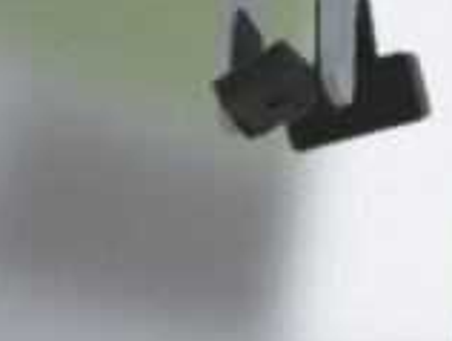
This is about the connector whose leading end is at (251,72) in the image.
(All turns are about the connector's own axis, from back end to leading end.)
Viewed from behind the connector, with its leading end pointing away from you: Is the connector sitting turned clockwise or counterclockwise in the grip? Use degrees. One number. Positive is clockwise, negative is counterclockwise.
17

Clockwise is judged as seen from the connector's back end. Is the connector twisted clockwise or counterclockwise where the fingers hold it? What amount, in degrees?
Clockwise, 17°

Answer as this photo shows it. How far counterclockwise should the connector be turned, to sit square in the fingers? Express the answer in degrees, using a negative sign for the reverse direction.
-17
